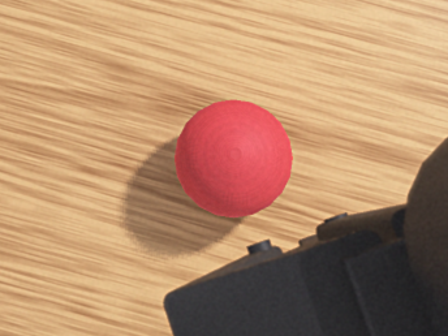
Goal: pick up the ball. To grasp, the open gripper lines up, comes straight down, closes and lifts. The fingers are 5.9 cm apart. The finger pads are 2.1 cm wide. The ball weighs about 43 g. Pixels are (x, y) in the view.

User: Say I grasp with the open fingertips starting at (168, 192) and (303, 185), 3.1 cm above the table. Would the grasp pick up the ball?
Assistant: Yes.
